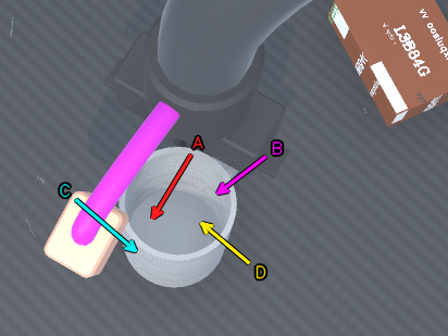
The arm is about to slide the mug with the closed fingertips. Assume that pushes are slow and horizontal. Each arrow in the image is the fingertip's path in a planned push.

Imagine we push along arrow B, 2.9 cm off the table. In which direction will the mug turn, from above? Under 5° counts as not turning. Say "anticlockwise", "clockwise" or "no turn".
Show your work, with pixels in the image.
The push goes from (265, 157) to (218, 192).
In the image, it goes mostly left.
The center of mass is at (181, 216).
The push's line passes through the center of mass.
Pushing left, through the center of mass, slides it with almost no turn.
Answer: no turn
